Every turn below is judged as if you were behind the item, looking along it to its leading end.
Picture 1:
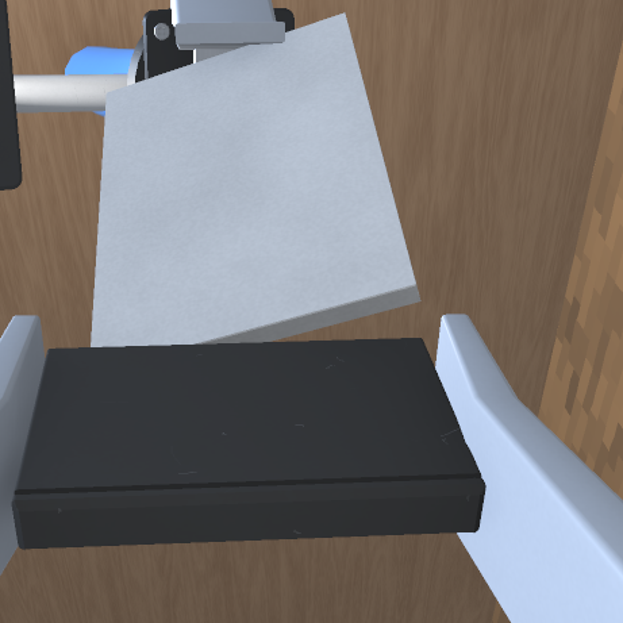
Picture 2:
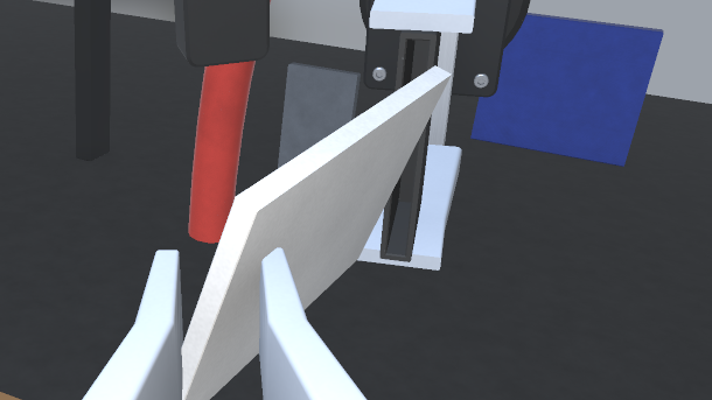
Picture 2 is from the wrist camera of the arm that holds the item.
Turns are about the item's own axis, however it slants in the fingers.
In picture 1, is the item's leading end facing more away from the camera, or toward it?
toward
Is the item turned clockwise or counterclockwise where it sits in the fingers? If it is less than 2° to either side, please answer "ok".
clockwise
